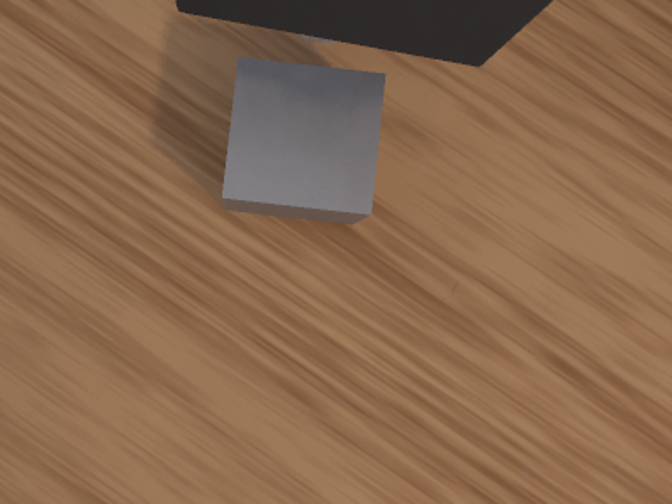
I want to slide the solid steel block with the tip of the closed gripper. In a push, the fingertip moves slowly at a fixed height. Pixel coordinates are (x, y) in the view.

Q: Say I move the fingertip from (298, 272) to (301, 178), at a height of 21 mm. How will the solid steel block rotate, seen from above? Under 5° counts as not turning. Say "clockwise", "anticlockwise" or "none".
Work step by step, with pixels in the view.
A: In the view, it goes mostly up.
The center of mass is at (299, 147).
The push's line passes through the center of mass.
Pushing up, through the center of mass, slides it with almost no turn.
Answer: none
